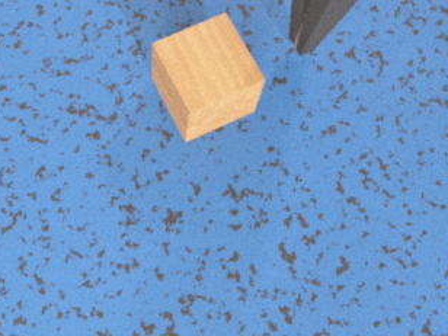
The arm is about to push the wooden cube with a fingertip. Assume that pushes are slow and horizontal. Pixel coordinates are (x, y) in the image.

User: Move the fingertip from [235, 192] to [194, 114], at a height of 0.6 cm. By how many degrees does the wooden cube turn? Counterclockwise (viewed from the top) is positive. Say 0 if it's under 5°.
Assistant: -14
